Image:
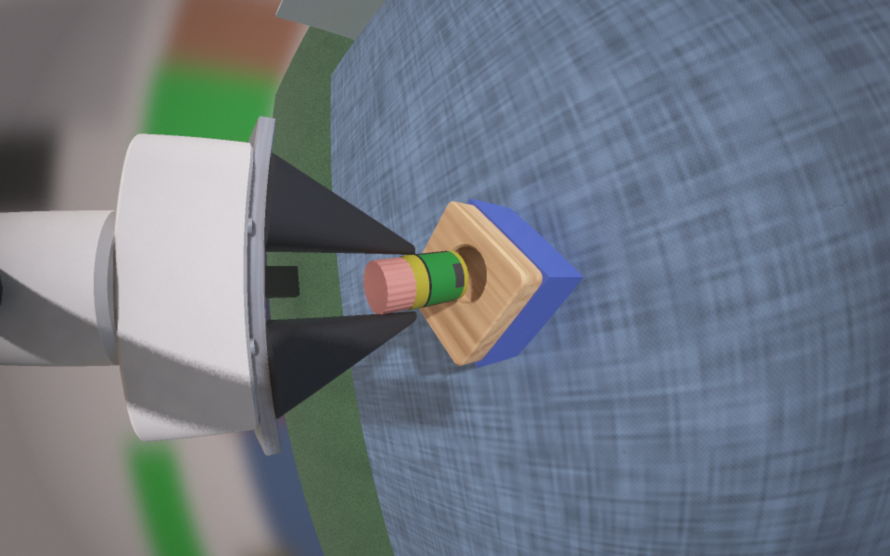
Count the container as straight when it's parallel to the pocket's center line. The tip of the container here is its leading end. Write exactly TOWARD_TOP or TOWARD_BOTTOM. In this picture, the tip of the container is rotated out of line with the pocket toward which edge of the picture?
TOWARD_TOP

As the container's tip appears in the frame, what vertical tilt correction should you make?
Tip tilted down

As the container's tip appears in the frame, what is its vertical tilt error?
Tip tilted up

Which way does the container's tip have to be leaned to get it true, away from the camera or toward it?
Away

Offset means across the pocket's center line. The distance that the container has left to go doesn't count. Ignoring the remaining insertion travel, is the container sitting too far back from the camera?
Yes.

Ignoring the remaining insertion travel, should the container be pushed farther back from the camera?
No.

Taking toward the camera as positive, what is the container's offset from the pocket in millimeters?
-2.6 mm
